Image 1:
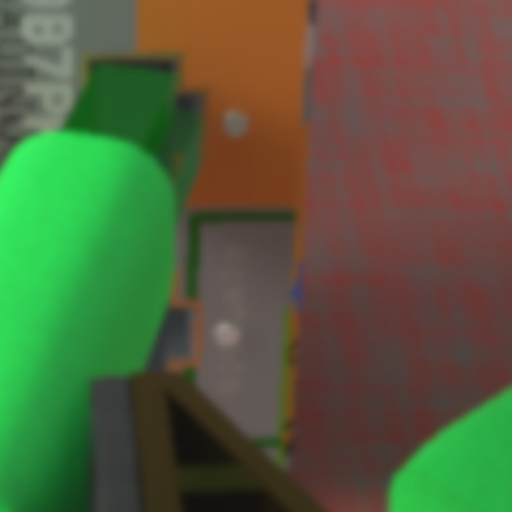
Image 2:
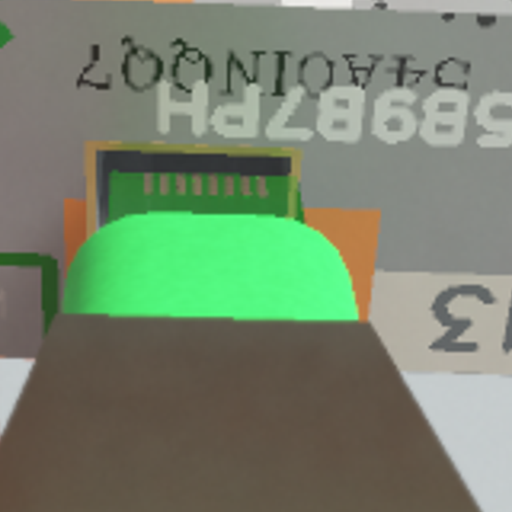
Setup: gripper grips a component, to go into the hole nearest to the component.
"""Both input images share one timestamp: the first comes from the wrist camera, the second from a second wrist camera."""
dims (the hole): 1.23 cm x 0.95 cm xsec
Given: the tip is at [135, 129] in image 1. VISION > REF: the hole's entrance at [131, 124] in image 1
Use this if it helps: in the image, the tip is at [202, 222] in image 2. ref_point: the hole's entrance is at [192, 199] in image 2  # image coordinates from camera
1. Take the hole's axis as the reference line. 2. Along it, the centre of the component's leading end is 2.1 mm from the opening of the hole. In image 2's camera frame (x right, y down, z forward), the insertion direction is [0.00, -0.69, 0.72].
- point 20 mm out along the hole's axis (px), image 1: [148, 265]
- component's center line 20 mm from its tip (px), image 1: [72, 263]
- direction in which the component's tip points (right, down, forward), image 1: [0.28, -0.34, 0.90]
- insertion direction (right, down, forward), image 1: [-0.01, -0.38, 0.93]
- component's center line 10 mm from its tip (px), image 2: [205, 284]
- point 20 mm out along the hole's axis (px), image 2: [185, 415]
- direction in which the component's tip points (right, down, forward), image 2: [-0.04, -0.45, 0.89]
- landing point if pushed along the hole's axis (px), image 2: [203, 202]
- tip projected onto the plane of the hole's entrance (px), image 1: [134, 116]

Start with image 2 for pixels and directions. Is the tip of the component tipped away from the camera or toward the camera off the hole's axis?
away

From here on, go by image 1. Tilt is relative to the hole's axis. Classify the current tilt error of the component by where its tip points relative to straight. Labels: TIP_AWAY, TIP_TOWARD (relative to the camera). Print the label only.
TIP_AWAY
